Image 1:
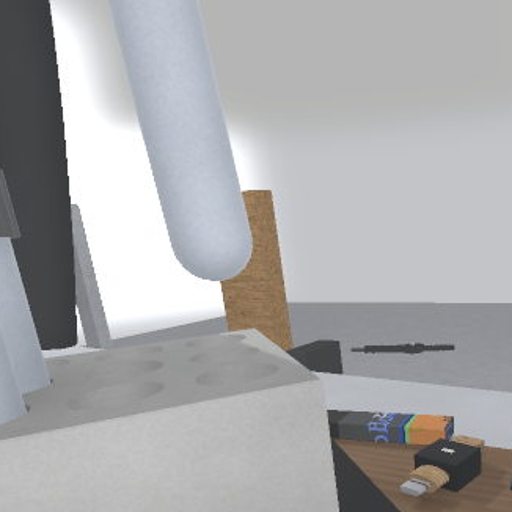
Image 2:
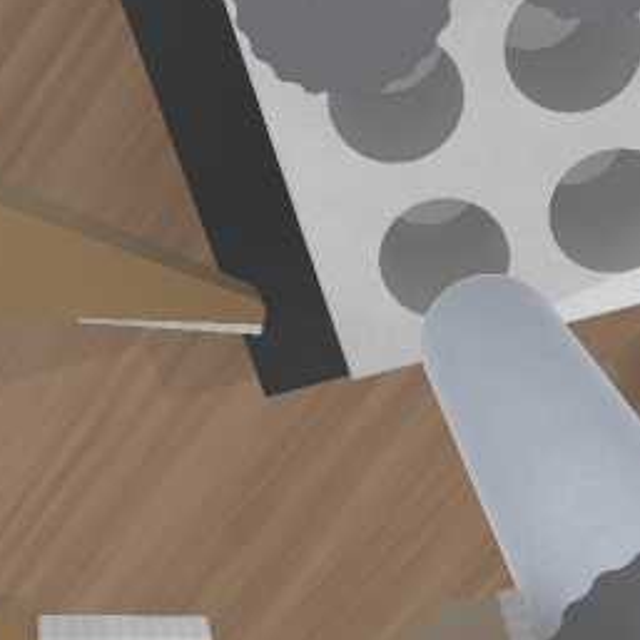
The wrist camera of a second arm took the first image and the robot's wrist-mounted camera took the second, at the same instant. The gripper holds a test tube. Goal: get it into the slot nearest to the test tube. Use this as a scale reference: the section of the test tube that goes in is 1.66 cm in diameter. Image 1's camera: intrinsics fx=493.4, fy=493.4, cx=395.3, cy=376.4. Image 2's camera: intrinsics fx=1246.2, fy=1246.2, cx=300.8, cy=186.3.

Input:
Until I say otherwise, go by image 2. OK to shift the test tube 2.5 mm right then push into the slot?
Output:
Not yet. That move goes the wrong way. Tilt the test tube's rear end 7° left and 4° away from the camera, pivoting on its tip. Shift the test tube 2.5 mm left. Then push it straight in.

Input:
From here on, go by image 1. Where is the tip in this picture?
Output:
(221,280)

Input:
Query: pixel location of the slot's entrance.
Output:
(237,373)

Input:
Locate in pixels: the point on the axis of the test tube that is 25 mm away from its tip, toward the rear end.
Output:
(192,160)

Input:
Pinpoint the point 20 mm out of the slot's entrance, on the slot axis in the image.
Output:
(222,283)

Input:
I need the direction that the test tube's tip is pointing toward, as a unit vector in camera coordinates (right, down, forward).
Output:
[0.18, 0.97, 0.19]

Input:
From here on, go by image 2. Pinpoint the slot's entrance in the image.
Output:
(444,259)

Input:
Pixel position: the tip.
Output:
(477,320)

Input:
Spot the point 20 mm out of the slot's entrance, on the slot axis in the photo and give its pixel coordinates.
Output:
(456,321)

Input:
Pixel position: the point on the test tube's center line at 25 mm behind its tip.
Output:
(525,403)

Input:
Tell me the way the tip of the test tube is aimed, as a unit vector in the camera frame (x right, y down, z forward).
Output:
[-0.07, -0.24, 0.97]

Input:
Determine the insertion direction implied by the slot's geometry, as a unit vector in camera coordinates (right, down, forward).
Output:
[0.03, -0.33, 0.94]

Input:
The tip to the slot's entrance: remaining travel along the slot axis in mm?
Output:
20.7 mm

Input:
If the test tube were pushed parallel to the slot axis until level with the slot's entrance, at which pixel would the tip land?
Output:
(462,256)

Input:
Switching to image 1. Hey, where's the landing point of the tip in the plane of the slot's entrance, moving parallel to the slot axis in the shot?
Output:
(237,371)

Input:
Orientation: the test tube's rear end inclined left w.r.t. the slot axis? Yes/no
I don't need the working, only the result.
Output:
Yes

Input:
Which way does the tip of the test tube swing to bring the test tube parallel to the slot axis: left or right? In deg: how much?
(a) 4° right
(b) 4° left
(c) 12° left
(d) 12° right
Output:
b

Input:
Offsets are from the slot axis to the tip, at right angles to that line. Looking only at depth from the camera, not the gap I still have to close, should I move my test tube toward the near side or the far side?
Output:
Toward the near side.
